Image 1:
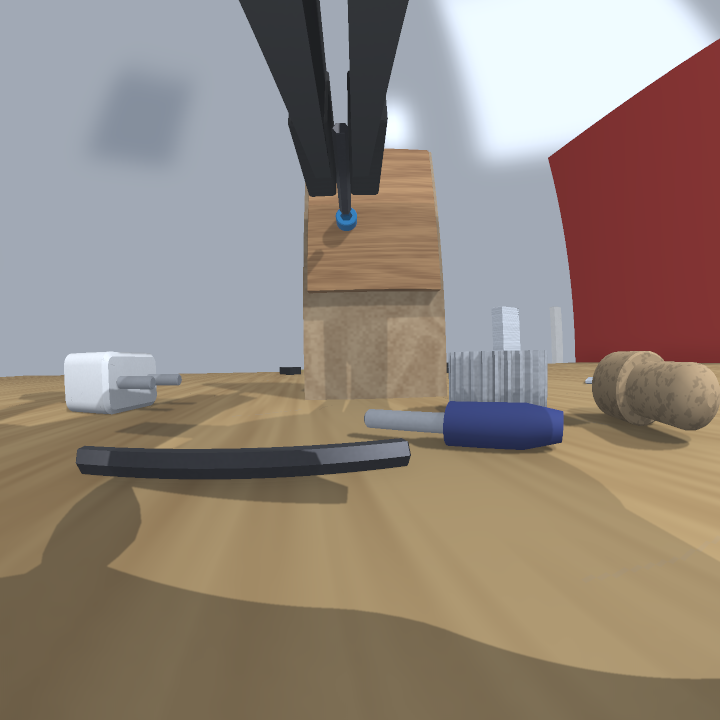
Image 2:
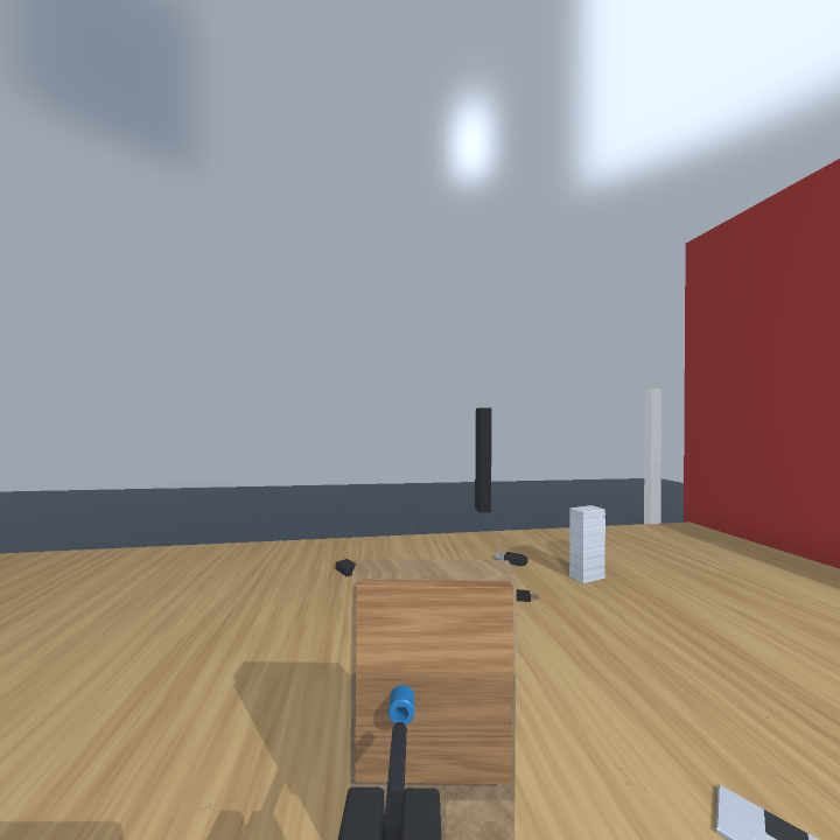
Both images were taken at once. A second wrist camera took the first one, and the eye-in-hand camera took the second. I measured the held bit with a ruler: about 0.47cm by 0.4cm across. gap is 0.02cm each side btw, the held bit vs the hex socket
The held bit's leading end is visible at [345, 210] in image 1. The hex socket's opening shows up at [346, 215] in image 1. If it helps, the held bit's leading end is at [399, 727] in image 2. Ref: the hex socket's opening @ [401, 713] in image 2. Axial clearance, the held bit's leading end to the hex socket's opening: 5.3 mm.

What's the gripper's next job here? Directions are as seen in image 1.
It's lined up and straight, so slide it straight in.
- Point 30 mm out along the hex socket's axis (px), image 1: [343, 179]
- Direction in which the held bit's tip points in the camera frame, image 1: [-0.01, 0.00, 1.00]
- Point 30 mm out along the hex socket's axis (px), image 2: [394, 817]
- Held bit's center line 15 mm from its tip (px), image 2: [396, 776]
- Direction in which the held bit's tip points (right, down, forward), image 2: [0.00, 0.00, 1.00]
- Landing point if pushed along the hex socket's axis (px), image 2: [400, 713]
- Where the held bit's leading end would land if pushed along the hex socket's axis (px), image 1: [345, 215]
